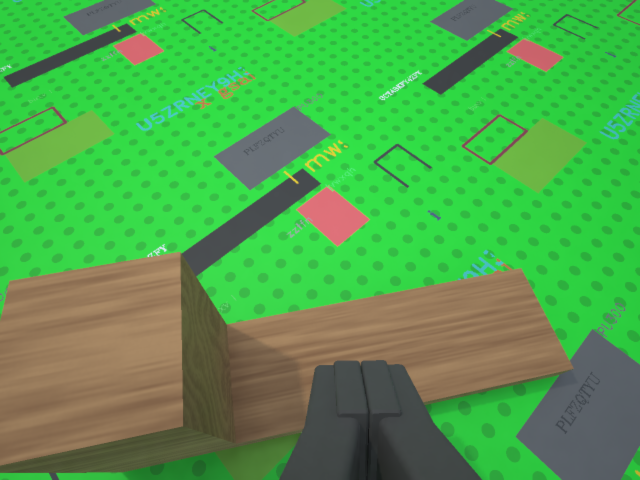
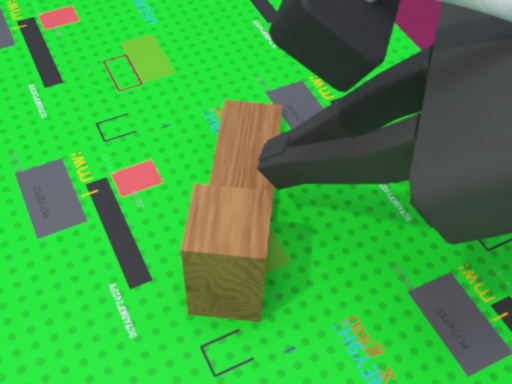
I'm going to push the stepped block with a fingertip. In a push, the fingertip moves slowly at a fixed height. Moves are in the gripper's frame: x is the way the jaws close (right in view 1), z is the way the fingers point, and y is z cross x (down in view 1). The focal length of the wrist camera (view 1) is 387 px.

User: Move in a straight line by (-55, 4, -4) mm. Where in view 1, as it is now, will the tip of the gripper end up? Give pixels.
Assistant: (140, 424)

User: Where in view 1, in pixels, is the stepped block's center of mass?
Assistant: (241, 367)

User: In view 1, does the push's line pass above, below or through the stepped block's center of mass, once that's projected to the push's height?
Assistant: Below it

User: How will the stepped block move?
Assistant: It slides, and turns clockwise by about 20° (seen from above).
